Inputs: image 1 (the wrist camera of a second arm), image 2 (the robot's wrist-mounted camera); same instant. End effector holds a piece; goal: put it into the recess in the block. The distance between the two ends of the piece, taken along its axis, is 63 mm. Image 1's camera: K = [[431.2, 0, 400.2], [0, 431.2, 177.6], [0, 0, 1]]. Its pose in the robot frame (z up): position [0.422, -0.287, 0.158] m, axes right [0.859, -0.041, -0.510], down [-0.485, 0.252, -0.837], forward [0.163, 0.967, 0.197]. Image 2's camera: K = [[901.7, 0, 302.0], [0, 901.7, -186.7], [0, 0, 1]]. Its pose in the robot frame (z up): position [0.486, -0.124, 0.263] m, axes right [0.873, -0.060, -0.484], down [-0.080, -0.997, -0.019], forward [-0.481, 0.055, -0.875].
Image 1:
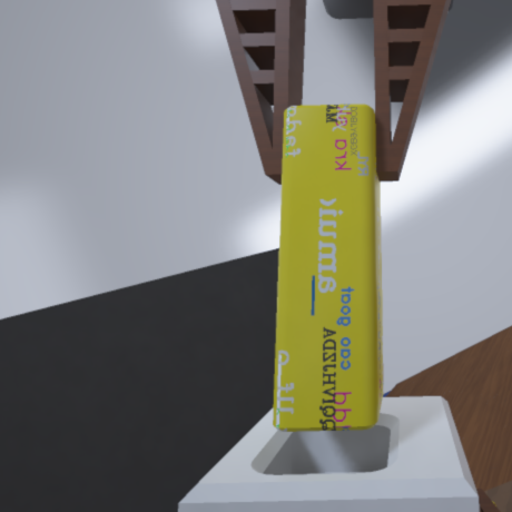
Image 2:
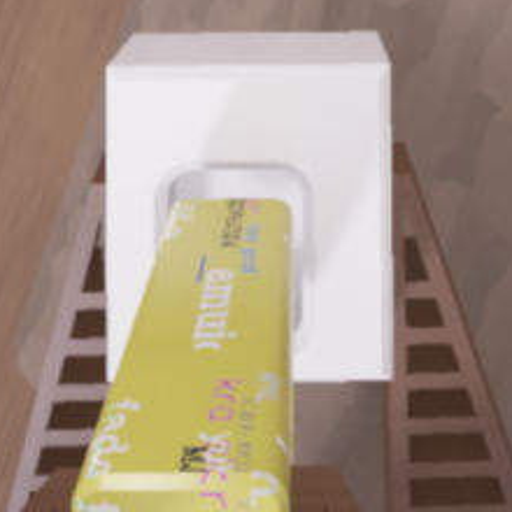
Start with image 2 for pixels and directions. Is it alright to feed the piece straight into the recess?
Yes. It's lined up and straight, so guide it straight in.
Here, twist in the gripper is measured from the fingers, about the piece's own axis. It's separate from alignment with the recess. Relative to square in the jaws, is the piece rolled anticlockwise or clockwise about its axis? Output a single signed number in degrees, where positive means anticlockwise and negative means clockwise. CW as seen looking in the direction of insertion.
0
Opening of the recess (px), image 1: (334, 438)
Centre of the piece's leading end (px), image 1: (334, 410)
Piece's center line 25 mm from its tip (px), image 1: (335, 286)
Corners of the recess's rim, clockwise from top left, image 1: (296, 417), (391, 415), (385, 467), (255, 470)
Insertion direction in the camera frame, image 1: [0.03, 0.98, -0.22]
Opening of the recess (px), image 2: (234, 261)
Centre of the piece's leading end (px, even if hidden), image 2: (231, 276)
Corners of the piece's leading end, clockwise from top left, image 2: (175, 202), (287, 201), (288, 351), (175, 352)
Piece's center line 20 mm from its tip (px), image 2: (220, 349)
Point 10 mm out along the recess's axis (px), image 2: (229, 292)
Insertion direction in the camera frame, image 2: [0.00, 0.02, 1.00]
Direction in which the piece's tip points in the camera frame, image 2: [0.00, 0.02, 1.00]
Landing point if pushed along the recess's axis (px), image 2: (234, 261)
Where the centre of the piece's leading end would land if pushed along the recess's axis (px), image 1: (334, 438)
